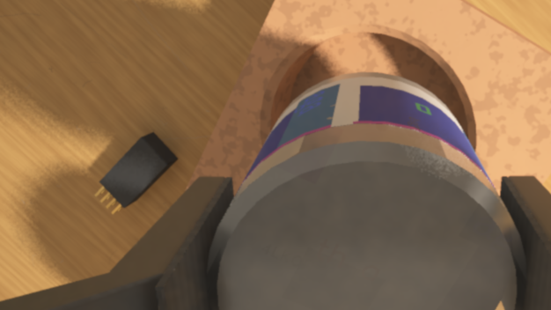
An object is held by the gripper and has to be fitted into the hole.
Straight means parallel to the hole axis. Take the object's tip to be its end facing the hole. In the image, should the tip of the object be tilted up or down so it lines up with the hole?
down
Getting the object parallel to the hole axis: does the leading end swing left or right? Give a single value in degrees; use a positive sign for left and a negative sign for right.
-12
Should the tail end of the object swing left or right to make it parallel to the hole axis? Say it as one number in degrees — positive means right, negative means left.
-12
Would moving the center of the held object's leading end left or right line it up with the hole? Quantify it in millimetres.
left, 3 mm
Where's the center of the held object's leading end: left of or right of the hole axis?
right
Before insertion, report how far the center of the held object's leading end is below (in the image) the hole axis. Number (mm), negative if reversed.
4
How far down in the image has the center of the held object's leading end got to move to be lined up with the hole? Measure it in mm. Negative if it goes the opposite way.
-4
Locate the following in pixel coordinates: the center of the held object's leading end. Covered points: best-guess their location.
(367, 169)
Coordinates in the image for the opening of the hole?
(363, 137)
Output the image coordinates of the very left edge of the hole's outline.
(267, 131)
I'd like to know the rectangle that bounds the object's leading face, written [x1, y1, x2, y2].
[275, 79, 458, 249]
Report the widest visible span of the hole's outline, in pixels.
205 px
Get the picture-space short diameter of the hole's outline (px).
192 px
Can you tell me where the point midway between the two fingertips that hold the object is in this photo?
(367, 229)
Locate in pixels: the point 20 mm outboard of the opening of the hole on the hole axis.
(342, 163)
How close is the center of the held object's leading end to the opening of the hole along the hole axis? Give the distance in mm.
11 mm
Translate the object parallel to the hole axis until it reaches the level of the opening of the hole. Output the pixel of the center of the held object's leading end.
(377, 154)
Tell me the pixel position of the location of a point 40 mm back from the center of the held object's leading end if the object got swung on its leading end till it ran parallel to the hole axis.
(309, 258)
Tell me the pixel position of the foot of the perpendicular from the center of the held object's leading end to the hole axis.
(352, 150)
